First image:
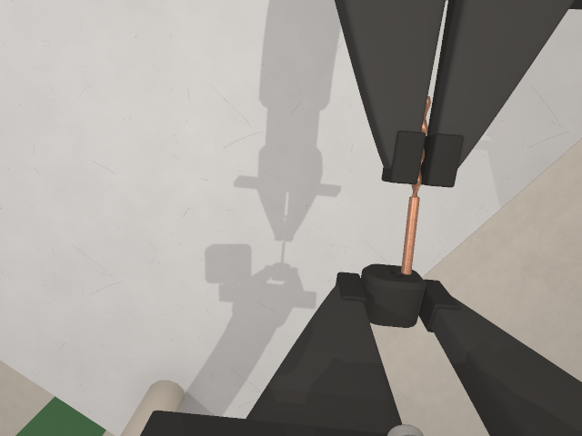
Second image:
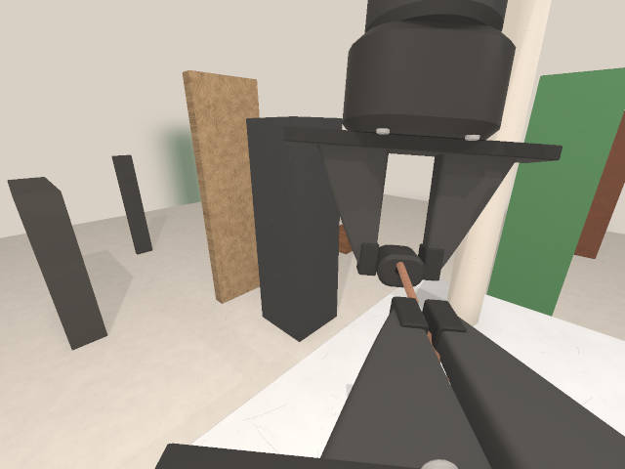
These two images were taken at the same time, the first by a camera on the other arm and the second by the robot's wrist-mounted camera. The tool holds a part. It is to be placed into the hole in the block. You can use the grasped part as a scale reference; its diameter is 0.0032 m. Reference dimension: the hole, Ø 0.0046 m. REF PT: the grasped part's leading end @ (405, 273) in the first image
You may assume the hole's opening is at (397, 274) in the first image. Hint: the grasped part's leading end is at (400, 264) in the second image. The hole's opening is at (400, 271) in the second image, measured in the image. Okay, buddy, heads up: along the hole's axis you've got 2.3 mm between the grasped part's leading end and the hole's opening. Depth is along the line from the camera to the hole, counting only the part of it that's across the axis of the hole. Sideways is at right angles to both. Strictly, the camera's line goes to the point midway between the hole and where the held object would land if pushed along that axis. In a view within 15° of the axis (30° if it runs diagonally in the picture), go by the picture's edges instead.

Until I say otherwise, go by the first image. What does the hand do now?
Swing the part's tail end 5 degrees right and 11 degrees toward the camera, pivoting on its leading end. Move the part 2.7 mm left and 3.1 mm away from the camera. Then guide it straight in.
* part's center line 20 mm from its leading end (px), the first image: (412, 213)
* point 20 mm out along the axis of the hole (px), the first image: (408, 219)
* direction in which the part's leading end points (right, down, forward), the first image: [-0.07, 0.99, 0.10]
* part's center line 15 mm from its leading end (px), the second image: (407, 285)
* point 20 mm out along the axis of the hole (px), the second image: (412, 291)
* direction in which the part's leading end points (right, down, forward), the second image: [0.05, -0.47, 0.88]
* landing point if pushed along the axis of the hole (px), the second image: (398, 262)
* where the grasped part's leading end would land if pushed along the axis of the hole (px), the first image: (404, 279)
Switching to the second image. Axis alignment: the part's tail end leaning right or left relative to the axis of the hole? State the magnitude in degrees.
left, 6 degrees
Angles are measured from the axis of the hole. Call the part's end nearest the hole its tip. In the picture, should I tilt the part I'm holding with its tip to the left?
Yes
